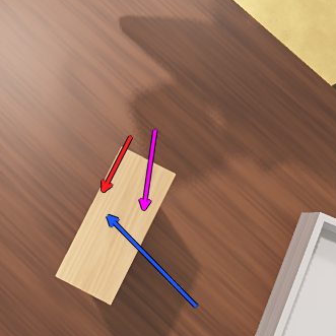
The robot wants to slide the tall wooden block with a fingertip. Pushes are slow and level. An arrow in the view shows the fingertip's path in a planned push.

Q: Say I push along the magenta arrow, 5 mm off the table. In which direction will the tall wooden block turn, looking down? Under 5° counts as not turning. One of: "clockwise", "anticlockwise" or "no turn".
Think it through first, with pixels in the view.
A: The push goes from (155, 130) to (143, 208).
In the view, it goes mostly down.
The center of mass is at (112, 223).
The push's line passes right of the center of mass.
Pushing down, right of the center of mass, turns it clockwise.
Answer: clockwise
